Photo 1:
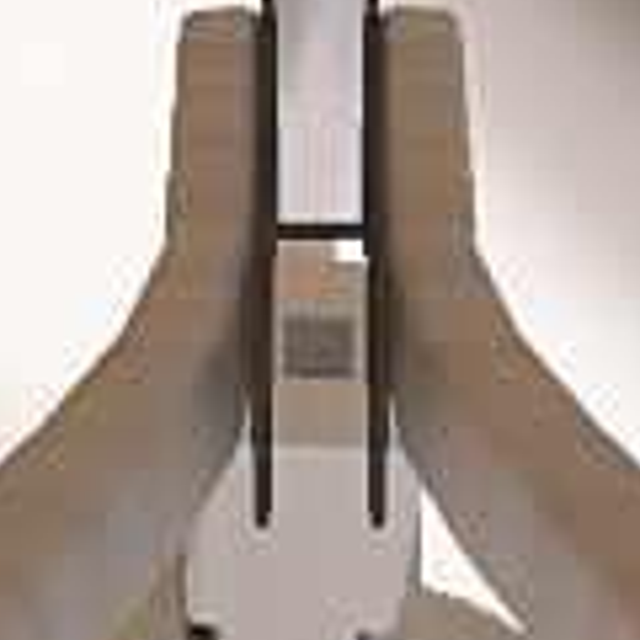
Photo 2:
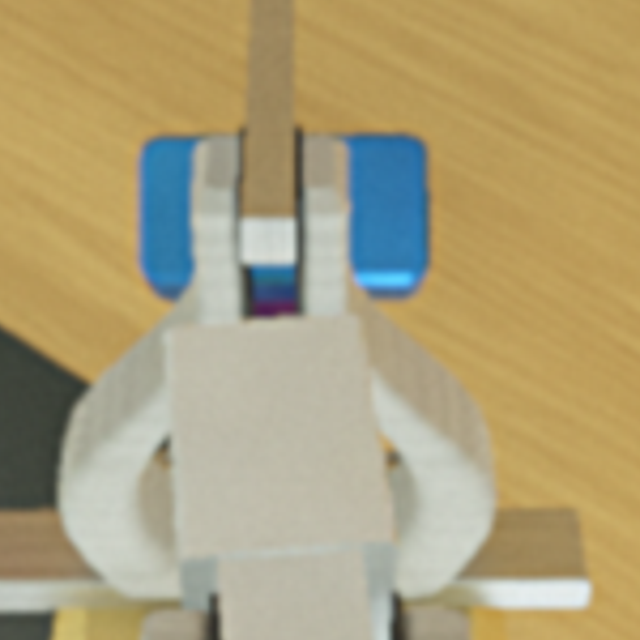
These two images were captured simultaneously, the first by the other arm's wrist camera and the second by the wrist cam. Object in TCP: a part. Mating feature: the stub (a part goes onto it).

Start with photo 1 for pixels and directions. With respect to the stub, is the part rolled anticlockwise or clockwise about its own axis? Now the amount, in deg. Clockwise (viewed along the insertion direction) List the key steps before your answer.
Across its leading end, its midline runs from (208, 340) to (430, 352)
Matched to the stub, that would run from (208, 340) to (430, 352)
So it's rolled about 0°
Answer: 0°
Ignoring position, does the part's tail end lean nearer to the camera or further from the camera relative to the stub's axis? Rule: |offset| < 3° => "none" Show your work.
Leading end at (319, 346)
30 mm back along its center line: (286, 572)
If it were straight, that would be at (319, 523)
The difference has a component of 51.1 px nearer to the camera
At about 11.66 px/mm, that's 51.1 / 11.66 = 4.4 mm
Its tail end leans asin(4.4 / 30) = 8° that way, so its leading end points further from the camera
Answer: Nearer
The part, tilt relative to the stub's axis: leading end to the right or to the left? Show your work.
Leading end at (319, 346)
30 mm back along its center line: (286, 572)
If it were straight, that would be at (319, 523)
The difference has a component of 33.4 px to the left
At about 11.68 px/mm, that's 33.4 / 11.68 = 2.9 mm
Its tail end leans asin(2.9 / 30) = 6° that way, so its leading end points to the right
Answer: Right
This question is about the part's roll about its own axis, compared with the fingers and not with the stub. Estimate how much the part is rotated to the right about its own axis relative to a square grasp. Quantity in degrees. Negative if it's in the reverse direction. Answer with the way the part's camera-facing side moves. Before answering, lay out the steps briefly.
Across its leading end, its midline runs from (208, 340) to (430, 352)
Square in the fingers, that would run from (208, 339) to (430, 353)
So it's rolled about 0°
Answer: 0
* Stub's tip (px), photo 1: (319, 187)
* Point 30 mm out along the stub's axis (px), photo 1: (319, 401)
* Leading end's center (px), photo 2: (264, 381)
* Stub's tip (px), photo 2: (267, 240)
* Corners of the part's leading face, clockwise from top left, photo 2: (163, 324), (361, 310), (355, 433), (175, 447)
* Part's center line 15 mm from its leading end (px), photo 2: (279, 517)
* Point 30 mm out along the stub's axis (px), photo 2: (262, 447)
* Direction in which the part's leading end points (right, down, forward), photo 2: [-0.10, -0.76, 0.64]
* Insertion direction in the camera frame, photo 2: [0.00, -0.66, 0.75]
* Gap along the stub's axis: 21.5 mm
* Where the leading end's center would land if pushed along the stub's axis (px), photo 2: (267, 240)
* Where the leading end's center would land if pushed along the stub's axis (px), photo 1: (319, 187)
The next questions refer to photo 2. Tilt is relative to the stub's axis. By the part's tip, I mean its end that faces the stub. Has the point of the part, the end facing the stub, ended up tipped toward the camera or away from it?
Toward the camera
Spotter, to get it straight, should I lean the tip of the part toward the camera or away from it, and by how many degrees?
Away from the camera, 8°
